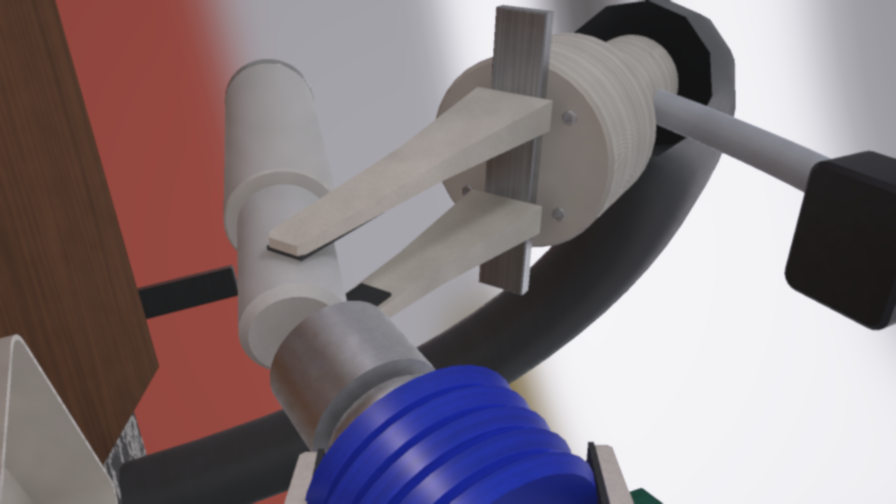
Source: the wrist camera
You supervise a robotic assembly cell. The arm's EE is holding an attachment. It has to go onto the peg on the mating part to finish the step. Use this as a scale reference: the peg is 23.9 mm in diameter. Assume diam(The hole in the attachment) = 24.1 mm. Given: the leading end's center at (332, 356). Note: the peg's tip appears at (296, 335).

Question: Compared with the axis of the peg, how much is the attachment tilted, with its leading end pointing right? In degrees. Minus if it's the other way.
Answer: -20.1

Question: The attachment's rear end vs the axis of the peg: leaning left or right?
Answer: Right

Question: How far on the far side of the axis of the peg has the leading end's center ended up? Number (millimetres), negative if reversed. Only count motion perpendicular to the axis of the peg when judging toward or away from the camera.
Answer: 2

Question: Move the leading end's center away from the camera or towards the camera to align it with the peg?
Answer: Towards

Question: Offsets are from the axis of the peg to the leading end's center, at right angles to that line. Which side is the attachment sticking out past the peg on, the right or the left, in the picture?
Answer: right

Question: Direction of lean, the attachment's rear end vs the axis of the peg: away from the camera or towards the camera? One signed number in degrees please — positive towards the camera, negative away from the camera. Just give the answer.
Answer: -4.5
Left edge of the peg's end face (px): (248, 342)
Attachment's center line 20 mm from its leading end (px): (379, 418)
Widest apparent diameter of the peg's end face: 95 px
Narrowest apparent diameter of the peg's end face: 74 px
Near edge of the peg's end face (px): (290, 297)
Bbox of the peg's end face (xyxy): [248, 296, 343, 371]
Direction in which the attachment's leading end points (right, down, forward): [-0.55, -0.50, 0.67]
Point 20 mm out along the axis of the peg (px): (303, 398)
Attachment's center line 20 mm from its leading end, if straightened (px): (344, 423)
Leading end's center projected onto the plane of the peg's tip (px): (329, 338)
